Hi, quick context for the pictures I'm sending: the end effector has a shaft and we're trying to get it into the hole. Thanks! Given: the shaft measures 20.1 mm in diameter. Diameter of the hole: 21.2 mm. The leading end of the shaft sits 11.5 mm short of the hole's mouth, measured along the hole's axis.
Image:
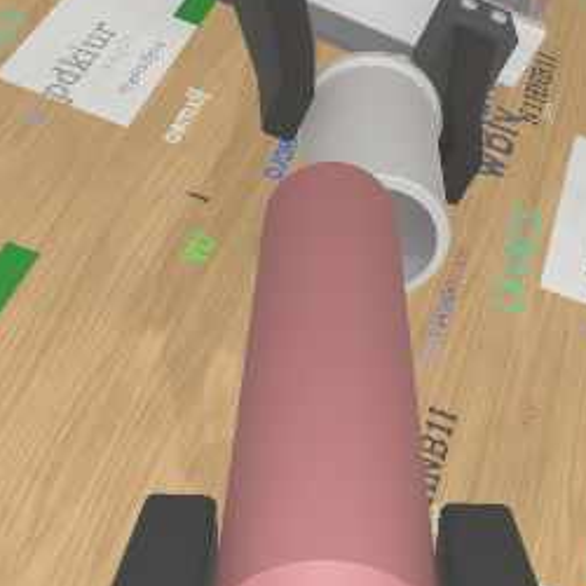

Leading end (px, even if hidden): (330, 219)
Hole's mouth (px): (374, 241)
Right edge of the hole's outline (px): (437, 239)
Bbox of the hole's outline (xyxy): [311, 187, 437, 291]
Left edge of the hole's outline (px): (311, 243)
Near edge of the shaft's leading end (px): (328, 169)
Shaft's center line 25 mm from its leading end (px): (329, 299)
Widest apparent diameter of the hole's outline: 126 px
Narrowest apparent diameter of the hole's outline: 103 px
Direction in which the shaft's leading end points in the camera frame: [0.02, -0.55, 0.84]
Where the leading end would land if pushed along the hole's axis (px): (330, 178)
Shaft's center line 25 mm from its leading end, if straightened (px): (330, 323)

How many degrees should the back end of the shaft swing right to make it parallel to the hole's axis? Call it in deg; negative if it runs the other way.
0

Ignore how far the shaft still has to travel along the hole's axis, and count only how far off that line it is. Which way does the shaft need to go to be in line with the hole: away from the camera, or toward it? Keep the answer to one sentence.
It needs to go away from the camera.

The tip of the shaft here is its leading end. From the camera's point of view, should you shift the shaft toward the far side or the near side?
The far side

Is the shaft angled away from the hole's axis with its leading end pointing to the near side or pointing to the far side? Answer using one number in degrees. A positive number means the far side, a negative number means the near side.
+9
